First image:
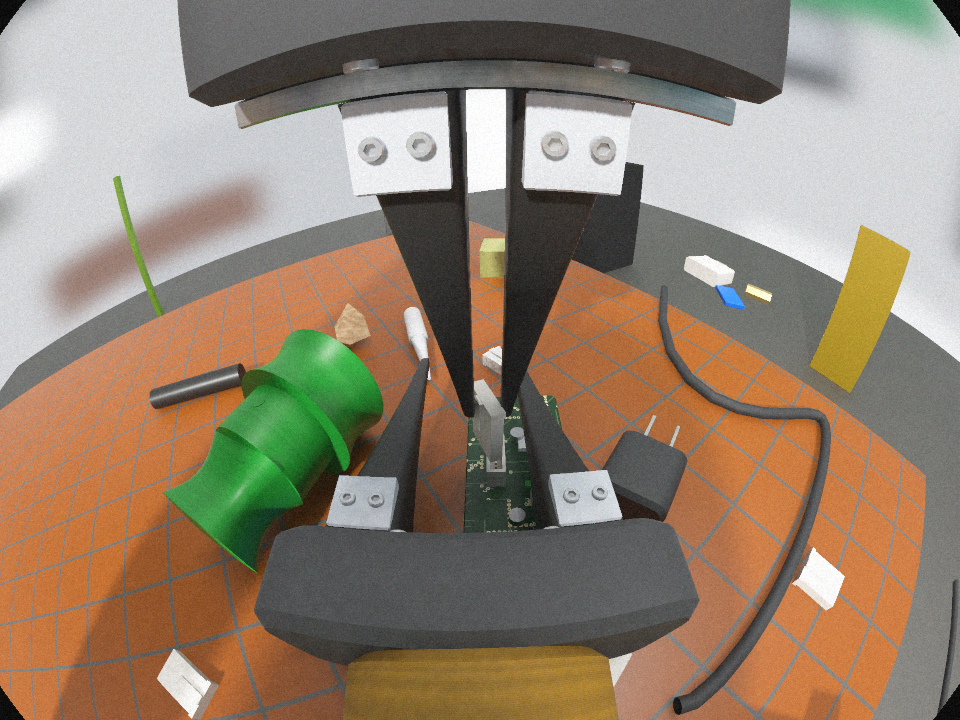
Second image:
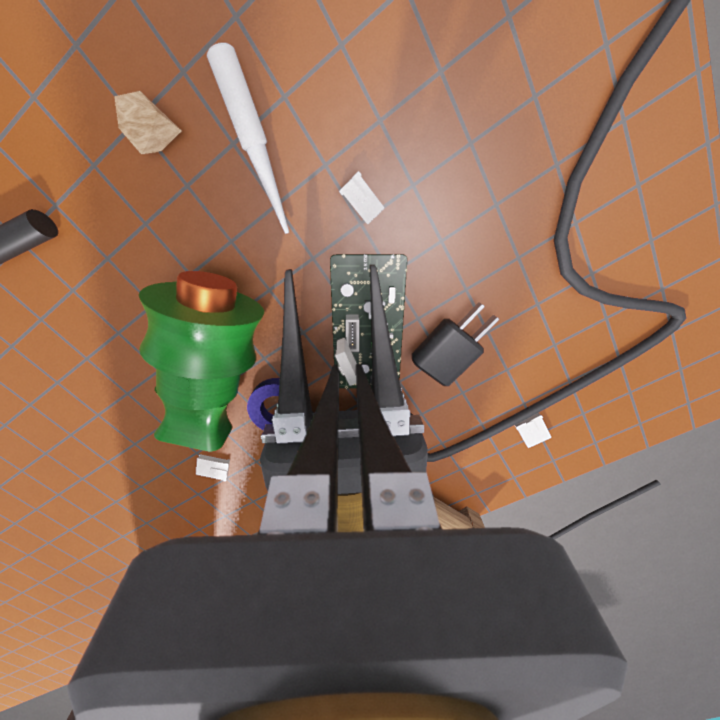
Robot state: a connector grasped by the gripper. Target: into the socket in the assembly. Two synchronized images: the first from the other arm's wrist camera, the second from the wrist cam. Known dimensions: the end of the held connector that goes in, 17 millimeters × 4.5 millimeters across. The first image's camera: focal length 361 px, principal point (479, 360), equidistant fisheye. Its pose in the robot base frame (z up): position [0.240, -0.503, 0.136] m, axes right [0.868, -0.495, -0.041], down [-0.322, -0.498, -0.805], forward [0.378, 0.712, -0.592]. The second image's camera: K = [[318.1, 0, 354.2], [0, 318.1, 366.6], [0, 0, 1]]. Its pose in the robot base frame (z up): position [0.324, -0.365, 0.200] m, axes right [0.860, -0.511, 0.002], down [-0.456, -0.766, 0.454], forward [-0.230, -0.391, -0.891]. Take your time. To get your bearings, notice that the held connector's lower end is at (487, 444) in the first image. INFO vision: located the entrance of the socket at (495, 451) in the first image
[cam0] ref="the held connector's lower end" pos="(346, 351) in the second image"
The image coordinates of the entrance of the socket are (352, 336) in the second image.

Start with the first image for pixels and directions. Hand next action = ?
Twist the connector 22° clockwise, as seen from its rear end. Shift the connector 0.003 m to the right and 0.005 m further from the camera. Then guide it straight in.
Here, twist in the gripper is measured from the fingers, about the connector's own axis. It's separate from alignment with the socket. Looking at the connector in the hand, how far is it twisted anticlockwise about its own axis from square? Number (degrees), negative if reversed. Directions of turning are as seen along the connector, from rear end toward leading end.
22
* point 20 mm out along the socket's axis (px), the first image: (495, 417)
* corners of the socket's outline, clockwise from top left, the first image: (489, 436), (501, 435), (502, 469), (489, 469)
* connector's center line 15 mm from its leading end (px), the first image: (487, 415)
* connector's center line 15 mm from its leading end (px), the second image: (347, 362)
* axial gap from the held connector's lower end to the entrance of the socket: 0.011 m
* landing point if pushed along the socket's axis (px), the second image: (347, 344)
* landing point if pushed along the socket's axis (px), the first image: (487, 462)
